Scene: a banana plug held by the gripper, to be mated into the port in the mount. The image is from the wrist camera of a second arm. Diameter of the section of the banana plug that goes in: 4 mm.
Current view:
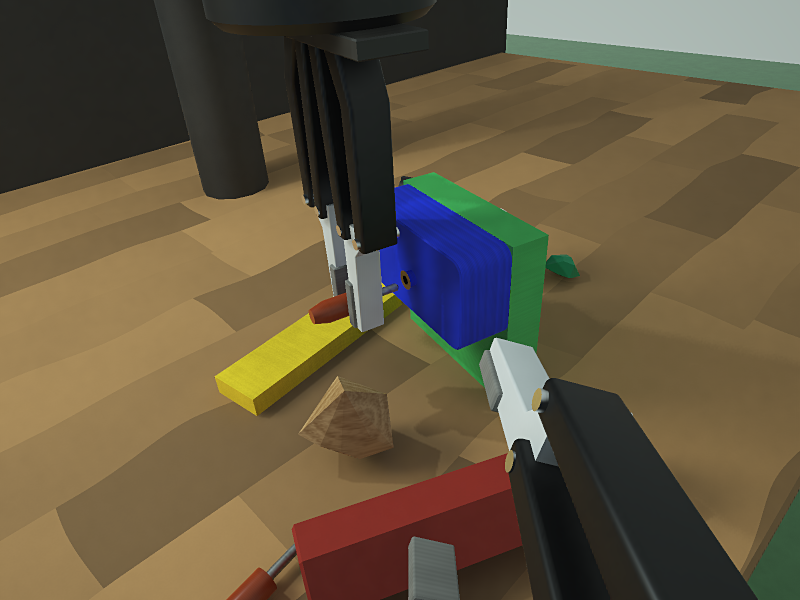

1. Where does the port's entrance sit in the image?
[405, 280]

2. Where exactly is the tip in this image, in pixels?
[397, 286]

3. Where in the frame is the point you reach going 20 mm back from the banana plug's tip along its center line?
[360, 299]

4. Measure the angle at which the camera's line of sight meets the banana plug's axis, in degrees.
67.1

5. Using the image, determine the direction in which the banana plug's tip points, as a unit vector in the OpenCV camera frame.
[0.86, -0.32, 0.39]

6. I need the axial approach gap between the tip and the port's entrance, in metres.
0.0043

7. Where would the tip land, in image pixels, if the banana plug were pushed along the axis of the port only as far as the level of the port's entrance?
[404, 283]

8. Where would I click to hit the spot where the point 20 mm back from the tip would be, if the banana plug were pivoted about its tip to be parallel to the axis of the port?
[360, 299]

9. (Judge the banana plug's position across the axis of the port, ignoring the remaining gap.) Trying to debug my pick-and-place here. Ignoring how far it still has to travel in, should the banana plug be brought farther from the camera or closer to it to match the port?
Closer

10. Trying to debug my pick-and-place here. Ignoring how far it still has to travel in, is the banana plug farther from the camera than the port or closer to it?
Farther

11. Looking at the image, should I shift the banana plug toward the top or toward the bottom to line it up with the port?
Shift it toward the top of the image.

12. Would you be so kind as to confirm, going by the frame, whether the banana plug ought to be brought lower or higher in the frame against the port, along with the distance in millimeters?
Higher, 1.6 mm
